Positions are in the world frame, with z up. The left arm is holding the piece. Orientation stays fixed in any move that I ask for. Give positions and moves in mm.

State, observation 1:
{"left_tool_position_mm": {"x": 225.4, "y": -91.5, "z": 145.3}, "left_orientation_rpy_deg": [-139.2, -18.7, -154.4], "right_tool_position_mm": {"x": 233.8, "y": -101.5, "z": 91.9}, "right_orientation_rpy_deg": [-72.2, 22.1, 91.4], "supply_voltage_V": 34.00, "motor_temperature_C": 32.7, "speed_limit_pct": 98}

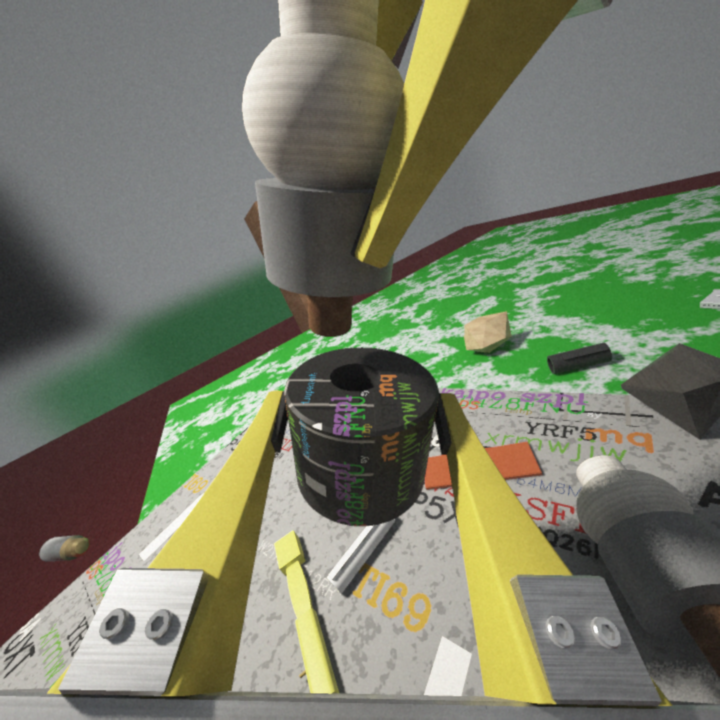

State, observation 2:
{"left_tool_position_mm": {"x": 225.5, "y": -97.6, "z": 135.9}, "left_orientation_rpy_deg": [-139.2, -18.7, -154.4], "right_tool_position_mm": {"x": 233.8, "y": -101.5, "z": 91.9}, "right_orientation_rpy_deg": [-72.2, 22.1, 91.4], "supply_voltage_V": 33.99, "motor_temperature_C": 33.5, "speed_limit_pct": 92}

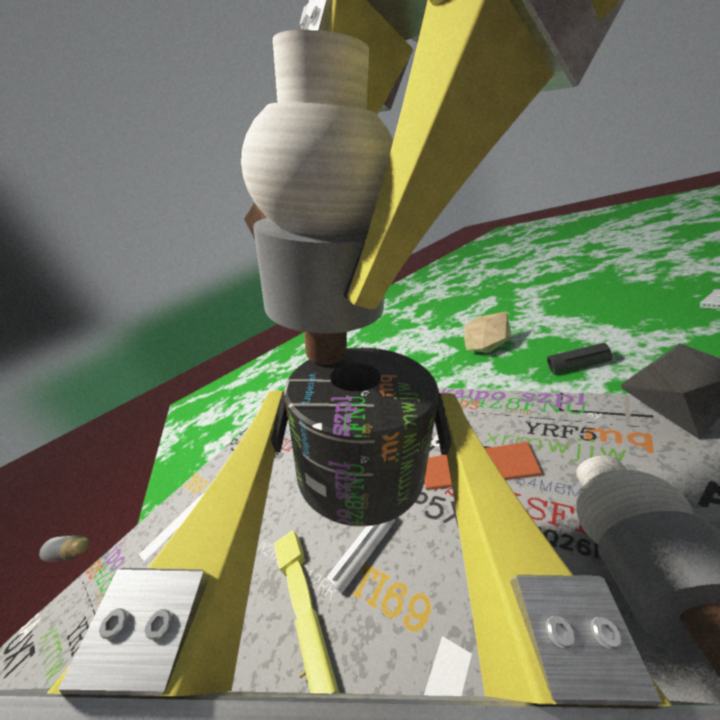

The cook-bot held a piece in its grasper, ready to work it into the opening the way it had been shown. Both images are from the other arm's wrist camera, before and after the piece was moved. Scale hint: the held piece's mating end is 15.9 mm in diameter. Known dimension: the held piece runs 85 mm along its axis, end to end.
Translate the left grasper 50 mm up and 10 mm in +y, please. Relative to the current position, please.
{"x": 0.0, "y": 10.0, "z": 50.0}
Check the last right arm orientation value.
[-72.2, 22.1, 91.4]
